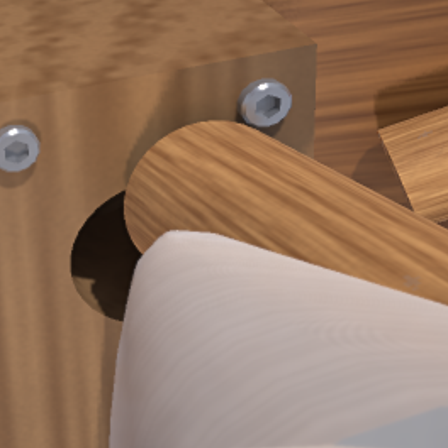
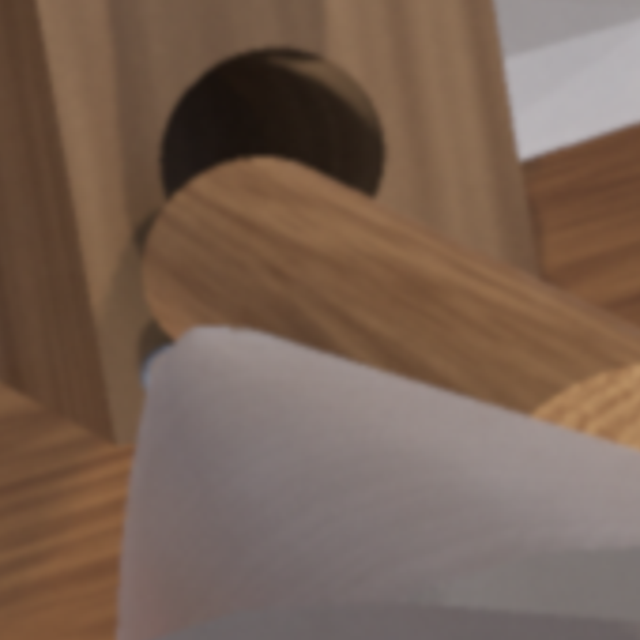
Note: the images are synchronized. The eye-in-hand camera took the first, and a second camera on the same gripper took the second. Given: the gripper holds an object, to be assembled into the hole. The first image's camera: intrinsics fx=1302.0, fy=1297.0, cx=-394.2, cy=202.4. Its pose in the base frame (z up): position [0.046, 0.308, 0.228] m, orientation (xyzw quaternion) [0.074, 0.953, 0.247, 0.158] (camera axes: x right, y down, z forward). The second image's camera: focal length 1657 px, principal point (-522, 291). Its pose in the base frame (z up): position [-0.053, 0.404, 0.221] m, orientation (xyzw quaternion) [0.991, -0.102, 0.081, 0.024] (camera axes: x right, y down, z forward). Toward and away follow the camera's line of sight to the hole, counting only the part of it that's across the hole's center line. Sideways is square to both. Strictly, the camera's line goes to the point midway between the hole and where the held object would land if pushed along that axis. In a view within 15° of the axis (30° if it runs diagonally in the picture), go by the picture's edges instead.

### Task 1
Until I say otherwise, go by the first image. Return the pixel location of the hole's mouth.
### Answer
(155, 253)
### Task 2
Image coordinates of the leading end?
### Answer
(207, 200)
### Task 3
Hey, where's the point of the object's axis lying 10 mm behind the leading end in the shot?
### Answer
(246, 227)
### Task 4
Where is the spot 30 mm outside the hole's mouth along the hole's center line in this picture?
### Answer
(264, 413)
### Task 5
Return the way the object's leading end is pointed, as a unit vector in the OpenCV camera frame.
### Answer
[0.05, -0.28, 0.96]
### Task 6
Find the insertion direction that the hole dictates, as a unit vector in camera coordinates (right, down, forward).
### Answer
[0.03, -0.46, 0.89]
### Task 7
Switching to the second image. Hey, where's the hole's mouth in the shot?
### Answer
(271, 157)
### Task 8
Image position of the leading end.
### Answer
(249, 261)
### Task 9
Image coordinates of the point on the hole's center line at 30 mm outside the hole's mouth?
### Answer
(450, 157)
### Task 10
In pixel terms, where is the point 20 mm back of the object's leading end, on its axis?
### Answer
(357, 332)
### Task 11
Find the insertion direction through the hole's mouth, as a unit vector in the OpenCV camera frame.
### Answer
[0.07, -0.08, 0.99]
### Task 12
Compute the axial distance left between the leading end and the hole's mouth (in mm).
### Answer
3.6
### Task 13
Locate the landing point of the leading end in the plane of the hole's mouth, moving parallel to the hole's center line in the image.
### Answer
(233, 258)
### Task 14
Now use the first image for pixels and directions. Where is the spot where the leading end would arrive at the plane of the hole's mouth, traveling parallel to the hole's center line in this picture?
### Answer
(195, 185)
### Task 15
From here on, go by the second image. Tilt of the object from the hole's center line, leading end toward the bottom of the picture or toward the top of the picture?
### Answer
Up
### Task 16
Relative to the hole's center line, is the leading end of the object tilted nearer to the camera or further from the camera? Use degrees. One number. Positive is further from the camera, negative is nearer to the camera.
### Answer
-2
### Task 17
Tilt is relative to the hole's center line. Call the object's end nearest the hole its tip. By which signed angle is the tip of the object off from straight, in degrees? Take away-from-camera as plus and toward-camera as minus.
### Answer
-2°
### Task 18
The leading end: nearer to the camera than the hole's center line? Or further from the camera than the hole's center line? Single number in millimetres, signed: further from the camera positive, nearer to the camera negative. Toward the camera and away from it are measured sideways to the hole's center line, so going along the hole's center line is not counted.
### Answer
-2.3
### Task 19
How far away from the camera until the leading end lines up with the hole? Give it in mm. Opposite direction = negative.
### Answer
+2.3
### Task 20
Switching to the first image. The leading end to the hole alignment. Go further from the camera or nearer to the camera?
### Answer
Further
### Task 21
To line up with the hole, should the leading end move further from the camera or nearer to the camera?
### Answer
Further
